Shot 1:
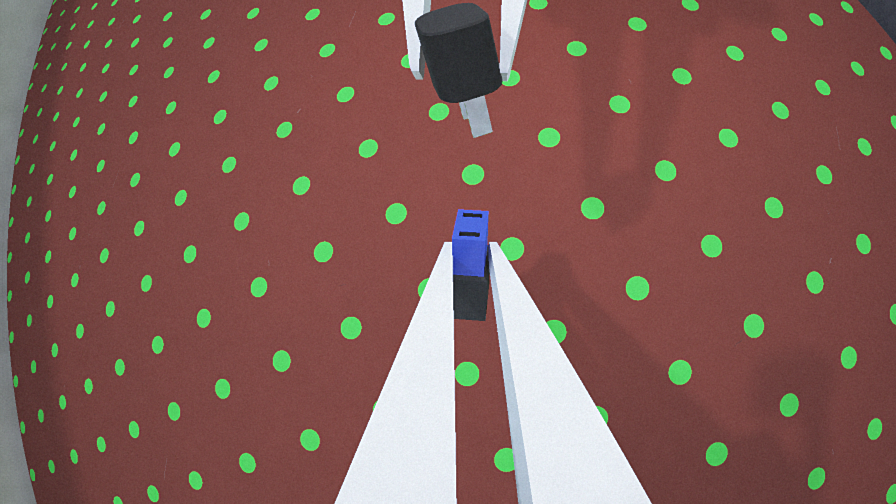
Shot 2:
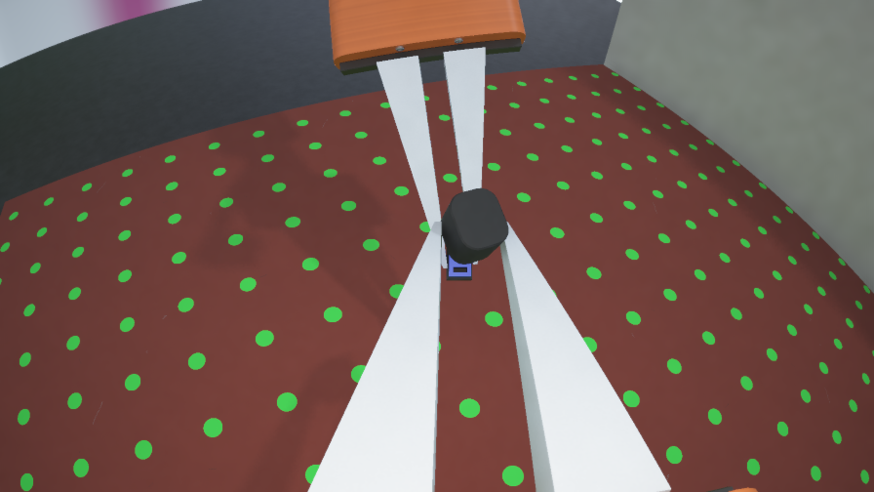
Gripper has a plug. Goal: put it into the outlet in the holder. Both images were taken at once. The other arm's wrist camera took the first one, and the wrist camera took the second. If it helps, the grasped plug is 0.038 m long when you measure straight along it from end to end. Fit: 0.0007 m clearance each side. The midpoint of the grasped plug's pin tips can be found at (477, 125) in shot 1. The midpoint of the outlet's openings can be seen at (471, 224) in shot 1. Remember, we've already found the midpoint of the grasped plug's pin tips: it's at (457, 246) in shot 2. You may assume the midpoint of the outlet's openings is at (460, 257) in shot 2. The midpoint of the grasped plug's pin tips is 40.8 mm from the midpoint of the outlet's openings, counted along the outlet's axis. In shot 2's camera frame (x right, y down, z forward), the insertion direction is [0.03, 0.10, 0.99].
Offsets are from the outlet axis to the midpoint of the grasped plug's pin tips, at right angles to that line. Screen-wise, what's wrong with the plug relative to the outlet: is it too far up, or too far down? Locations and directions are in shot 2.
It's too far up on the screen.
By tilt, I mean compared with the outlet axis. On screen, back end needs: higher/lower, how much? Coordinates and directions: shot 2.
Lower, 11°
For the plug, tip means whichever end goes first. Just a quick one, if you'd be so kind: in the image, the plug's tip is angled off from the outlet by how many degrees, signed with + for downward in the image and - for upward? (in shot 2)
+11°
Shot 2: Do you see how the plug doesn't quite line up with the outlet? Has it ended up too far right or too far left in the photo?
It's ended up too far left.
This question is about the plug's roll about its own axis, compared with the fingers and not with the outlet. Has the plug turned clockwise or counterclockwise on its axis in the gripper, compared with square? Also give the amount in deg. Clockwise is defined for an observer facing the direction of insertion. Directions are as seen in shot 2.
20° counterclockwise
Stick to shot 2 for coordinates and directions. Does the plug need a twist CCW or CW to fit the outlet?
It needs a 19° twist CW.
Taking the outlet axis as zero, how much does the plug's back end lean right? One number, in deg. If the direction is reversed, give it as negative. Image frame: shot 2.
11
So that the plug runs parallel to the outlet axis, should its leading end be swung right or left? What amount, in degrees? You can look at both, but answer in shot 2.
11° right
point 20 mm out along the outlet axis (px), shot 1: (471, 177)
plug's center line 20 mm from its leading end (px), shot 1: (464, 71)
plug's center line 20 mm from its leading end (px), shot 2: (468, 233)
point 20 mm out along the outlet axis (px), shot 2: (461, 254)
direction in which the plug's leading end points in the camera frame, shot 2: [-0.17, 0.28, 0.94]
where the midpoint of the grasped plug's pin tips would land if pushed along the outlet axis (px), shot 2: (456, 254)
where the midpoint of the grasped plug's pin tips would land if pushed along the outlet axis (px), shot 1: (476, 227)
